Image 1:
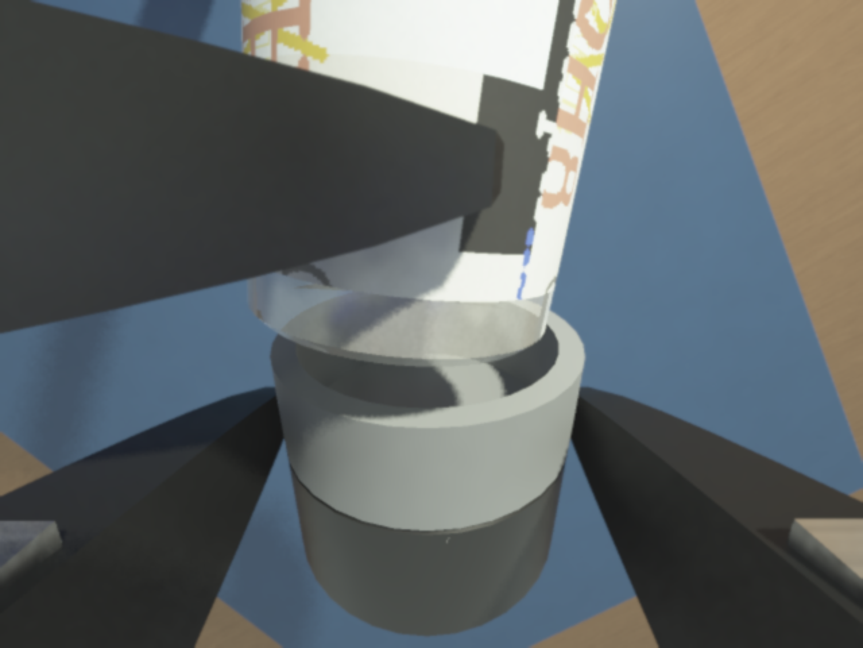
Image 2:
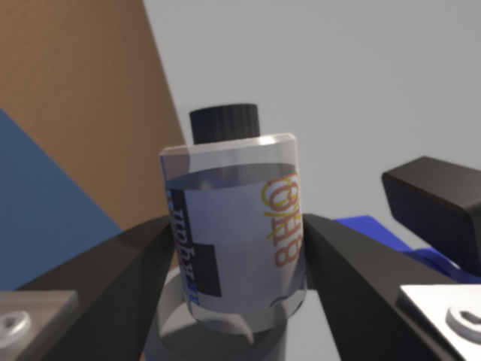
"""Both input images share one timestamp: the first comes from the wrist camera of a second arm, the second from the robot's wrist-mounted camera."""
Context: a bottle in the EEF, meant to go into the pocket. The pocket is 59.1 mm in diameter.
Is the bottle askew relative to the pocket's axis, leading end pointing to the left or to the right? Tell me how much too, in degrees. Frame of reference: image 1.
7 degrees left
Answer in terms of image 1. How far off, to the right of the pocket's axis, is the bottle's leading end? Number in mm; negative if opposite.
-6
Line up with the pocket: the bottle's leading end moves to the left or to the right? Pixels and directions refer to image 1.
right
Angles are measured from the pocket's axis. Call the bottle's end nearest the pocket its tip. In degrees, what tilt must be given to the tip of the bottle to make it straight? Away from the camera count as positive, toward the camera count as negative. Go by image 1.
+6°
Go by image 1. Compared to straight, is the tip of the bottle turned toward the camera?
Yes
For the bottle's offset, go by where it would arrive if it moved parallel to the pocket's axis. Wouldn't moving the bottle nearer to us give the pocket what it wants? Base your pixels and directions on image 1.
No
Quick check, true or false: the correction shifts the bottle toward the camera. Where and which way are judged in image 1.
False
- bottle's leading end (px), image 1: (400, 312)
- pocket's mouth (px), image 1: (427, 332)
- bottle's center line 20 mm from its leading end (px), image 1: (411, 203)
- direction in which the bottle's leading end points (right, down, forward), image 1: [-0.12, 0.94, 0.31]
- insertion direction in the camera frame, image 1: [-0.01, 0.91, 0.41]
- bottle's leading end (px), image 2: (246, 287)
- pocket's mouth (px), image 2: (216, 298)
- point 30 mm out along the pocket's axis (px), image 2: (213, 245)
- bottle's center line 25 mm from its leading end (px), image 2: (239, 236)
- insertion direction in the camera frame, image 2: [0.01, 0.95, 0.30]
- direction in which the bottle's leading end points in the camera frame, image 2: [0.12, 0.97, 0.19]
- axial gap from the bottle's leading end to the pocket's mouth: 11 mm
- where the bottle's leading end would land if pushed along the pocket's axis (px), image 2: (246, 307)
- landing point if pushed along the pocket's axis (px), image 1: (401, 363)
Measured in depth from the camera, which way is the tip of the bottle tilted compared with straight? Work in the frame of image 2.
Toward the camera
